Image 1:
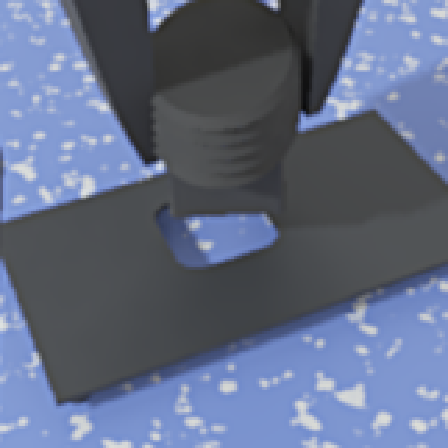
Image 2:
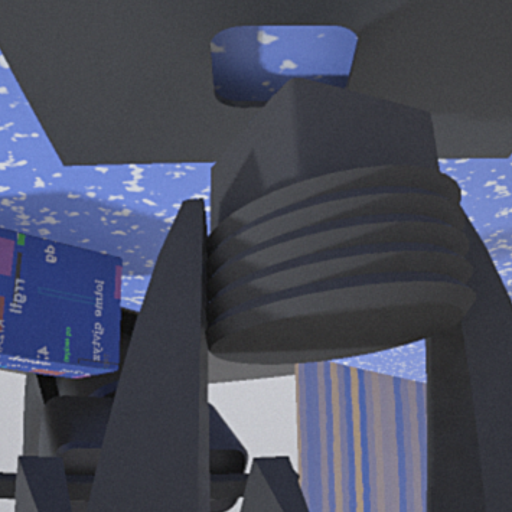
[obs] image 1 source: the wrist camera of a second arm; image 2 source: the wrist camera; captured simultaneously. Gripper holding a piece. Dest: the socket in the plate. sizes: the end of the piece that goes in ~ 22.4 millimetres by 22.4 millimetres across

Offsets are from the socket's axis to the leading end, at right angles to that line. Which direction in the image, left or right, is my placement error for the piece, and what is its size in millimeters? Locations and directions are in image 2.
Right, 4.6 mm
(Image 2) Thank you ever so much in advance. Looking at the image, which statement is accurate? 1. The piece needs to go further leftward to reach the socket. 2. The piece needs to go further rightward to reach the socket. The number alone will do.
1
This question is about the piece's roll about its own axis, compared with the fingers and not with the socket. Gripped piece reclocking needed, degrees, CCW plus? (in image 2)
+24°
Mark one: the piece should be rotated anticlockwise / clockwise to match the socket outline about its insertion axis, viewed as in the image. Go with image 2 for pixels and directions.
anticlockwise
